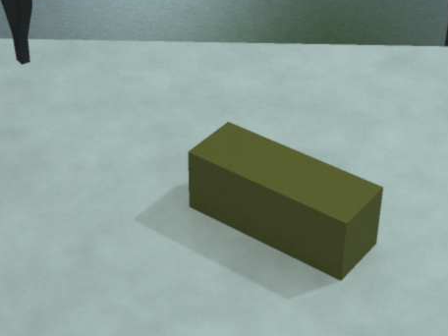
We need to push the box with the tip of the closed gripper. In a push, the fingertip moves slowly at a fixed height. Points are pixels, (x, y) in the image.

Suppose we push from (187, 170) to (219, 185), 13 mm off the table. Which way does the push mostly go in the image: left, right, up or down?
right

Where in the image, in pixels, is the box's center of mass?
(281, 197)

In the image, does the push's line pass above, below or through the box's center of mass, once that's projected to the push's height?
Through it

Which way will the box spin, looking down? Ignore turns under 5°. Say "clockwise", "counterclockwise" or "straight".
straight
